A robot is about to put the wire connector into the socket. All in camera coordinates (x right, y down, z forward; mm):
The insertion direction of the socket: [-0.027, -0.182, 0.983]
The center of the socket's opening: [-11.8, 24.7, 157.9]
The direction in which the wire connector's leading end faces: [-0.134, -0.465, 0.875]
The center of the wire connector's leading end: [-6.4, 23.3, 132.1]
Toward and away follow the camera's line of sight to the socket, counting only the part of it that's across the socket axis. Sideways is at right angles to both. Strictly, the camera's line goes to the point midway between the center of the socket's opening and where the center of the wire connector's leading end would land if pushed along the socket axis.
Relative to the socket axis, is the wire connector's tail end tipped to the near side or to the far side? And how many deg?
17° to the far side
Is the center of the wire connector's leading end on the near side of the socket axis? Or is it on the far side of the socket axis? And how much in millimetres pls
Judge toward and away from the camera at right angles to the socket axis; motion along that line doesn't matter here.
6.5 mm to the near side
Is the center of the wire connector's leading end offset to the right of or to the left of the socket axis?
right
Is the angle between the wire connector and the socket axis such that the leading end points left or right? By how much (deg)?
8° left
